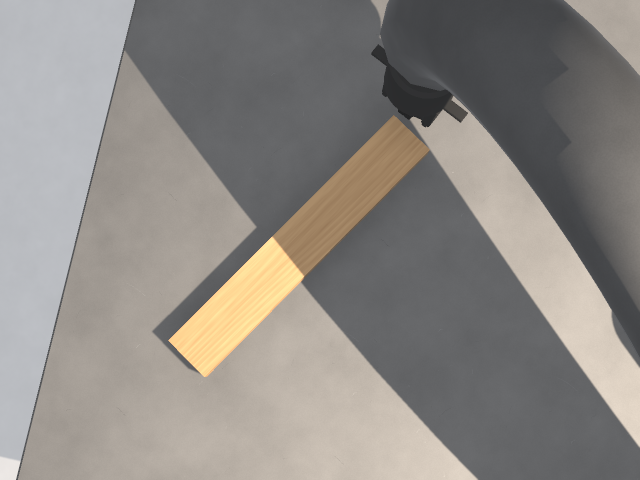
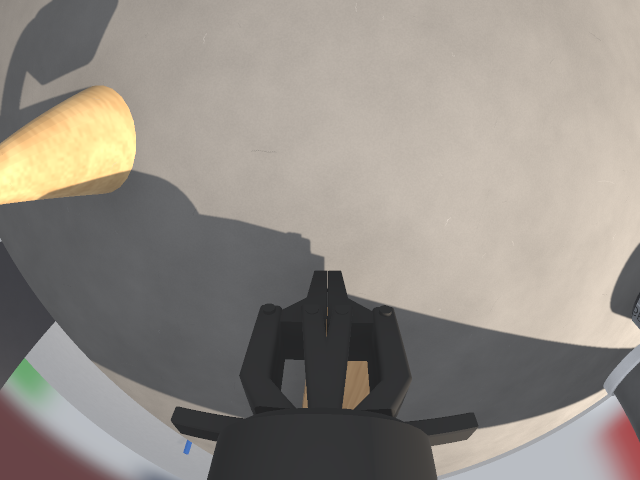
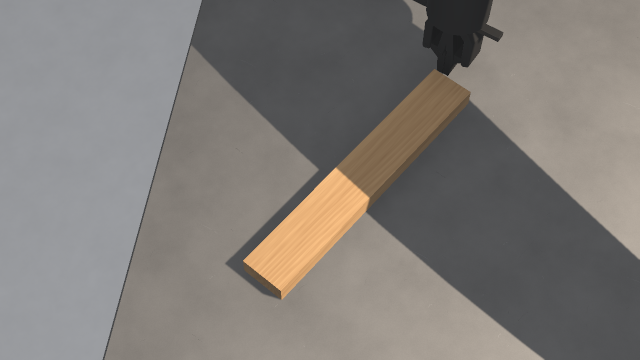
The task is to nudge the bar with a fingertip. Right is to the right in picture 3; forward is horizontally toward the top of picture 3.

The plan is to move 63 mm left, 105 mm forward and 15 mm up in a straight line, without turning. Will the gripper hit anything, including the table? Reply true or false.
true
